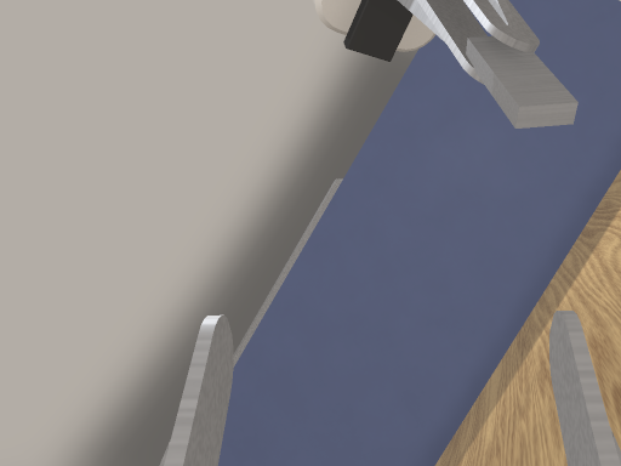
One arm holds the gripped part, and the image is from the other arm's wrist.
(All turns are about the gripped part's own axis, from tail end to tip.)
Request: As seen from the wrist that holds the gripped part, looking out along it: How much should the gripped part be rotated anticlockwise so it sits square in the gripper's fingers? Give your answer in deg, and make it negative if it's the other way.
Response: 21.9

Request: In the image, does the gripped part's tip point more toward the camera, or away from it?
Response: Toward

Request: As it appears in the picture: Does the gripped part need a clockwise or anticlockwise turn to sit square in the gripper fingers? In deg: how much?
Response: Clockwise, 21.9 deg

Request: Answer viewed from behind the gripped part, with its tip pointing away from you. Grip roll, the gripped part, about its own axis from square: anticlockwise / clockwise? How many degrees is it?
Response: Clockwise, 21.9 deg

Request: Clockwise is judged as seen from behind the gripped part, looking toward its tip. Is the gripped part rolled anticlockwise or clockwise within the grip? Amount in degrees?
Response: Clockwise, 21.9 deg
